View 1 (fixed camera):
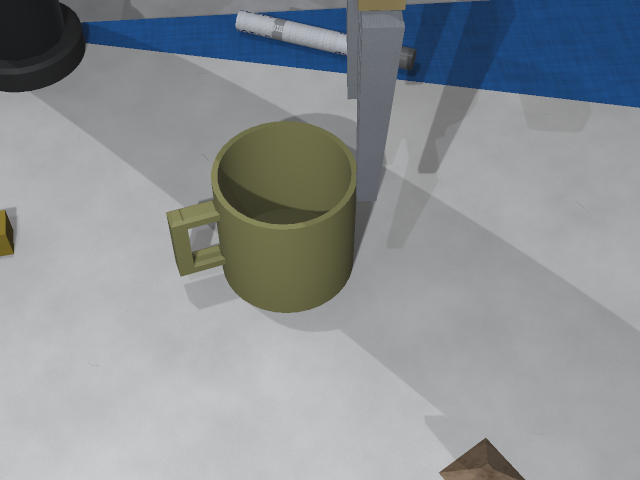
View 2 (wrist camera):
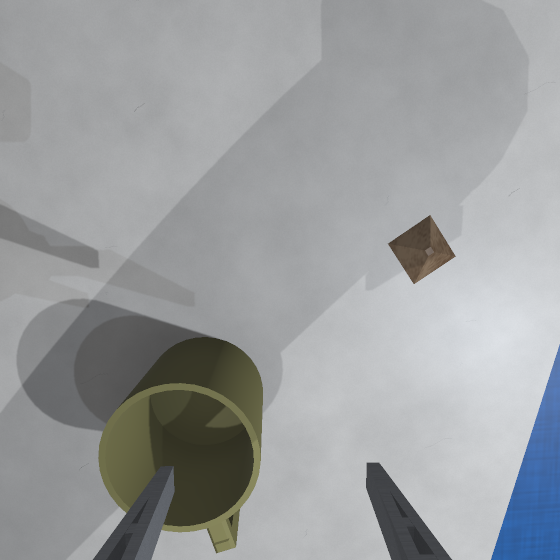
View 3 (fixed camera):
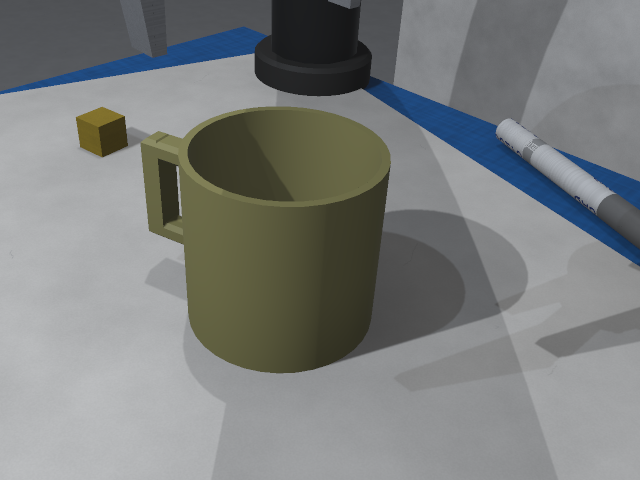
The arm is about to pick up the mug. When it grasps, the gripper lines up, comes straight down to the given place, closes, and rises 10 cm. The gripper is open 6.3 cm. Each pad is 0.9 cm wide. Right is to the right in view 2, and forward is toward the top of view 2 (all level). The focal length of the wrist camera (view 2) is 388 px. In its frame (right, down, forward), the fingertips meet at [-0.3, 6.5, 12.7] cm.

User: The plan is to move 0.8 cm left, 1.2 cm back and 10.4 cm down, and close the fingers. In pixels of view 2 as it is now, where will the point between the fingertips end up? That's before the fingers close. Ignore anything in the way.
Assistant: [256, 382]

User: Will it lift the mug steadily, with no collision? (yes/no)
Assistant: yes
